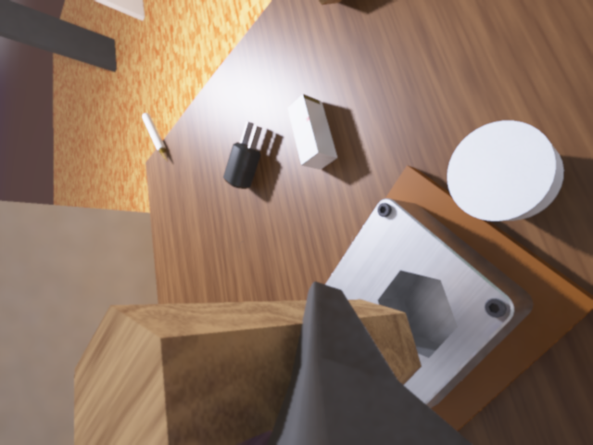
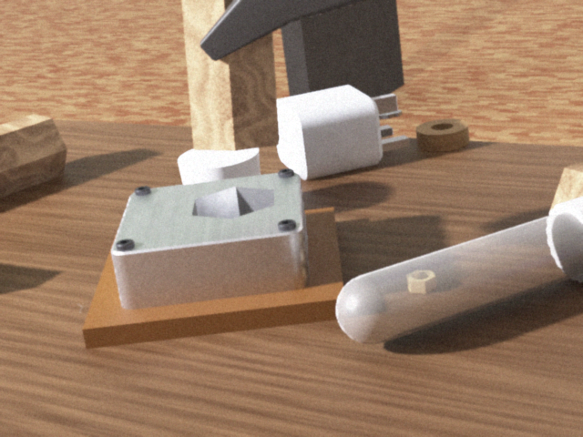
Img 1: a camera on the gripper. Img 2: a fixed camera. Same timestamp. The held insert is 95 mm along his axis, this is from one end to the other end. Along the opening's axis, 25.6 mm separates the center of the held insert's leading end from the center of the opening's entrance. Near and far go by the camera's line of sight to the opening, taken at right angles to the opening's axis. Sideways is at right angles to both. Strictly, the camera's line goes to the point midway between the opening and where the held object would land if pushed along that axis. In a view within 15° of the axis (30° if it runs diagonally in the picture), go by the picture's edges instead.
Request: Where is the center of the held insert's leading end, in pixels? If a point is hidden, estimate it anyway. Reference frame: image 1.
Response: (374, 347)
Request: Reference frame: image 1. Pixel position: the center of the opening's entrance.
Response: (414, 312)
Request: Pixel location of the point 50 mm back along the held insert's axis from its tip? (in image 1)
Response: (285, 369)
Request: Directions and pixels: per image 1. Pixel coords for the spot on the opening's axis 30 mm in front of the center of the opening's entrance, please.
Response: (370, 321)
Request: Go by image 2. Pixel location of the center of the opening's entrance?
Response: (233, 202)
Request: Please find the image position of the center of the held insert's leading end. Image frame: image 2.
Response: (237, 144)
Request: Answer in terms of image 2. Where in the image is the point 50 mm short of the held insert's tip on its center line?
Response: (227, 8)
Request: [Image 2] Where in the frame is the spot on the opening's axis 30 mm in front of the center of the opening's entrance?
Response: (222, 128)
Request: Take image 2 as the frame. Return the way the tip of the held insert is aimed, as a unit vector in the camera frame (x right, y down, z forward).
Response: [0.06, 0.98, 0.20]
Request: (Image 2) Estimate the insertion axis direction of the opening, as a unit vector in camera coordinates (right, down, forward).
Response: [0.13, 0.93, 0.35]
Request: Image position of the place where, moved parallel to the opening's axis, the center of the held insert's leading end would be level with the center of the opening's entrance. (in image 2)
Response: (247, 208)
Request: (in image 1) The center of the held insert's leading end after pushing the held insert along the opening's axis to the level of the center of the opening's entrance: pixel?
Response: (411, 337)
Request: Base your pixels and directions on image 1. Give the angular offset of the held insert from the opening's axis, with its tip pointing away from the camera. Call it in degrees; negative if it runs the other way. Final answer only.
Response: 9.5
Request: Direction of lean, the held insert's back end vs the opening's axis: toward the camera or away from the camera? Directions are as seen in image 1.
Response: Toward
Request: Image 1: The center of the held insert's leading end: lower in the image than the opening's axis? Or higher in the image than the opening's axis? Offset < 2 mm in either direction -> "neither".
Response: Lower
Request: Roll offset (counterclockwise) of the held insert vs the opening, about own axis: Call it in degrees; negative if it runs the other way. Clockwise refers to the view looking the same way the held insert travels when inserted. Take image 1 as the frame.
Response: 0.0
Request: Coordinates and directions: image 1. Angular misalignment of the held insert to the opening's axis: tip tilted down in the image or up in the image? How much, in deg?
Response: Down, 1.4 deg
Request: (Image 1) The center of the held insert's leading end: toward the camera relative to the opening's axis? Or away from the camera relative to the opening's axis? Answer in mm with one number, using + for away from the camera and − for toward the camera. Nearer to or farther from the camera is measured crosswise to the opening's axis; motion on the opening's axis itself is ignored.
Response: 4.9
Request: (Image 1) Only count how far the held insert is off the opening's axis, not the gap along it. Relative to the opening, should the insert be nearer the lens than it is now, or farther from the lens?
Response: Nearer
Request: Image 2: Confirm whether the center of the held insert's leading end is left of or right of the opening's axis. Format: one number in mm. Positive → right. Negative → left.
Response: 4.7
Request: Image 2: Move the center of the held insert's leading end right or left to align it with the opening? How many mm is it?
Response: Left, 4.7 mm
